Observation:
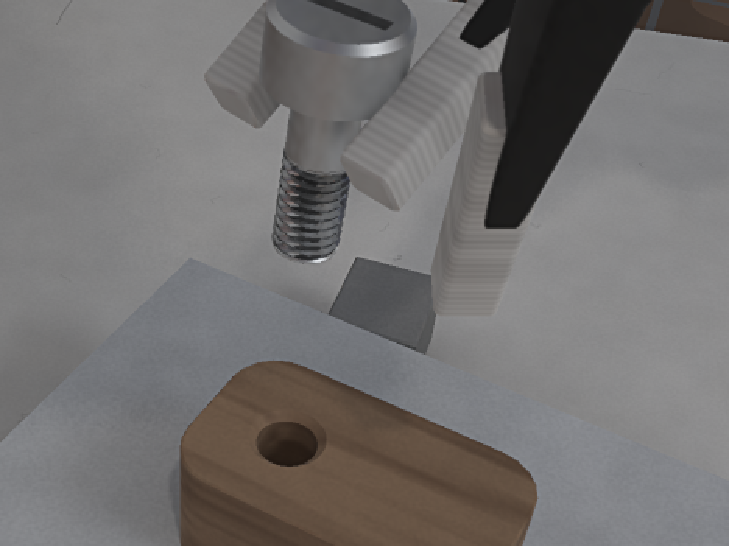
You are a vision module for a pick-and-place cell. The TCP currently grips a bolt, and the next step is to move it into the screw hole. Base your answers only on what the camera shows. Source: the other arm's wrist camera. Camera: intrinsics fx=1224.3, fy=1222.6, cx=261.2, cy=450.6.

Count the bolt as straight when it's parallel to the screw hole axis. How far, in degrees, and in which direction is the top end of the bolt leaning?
3° to the right

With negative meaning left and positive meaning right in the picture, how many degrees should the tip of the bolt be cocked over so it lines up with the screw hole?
3°
